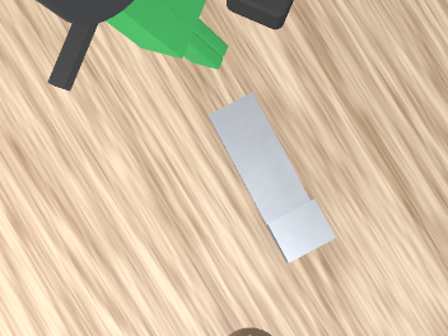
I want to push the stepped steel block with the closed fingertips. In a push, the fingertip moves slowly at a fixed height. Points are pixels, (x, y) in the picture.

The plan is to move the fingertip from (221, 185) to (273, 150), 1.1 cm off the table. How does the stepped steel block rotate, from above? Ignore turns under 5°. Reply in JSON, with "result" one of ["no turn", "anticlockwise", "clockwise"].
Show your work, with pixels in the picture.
In the picture, it goes mostly right.
The center of mass is at (279, 196).
The push's line passes above the center of mass.
Pushing right, above the center of mass, turns it clockwise.
Answer: {"result": "clockwise"}
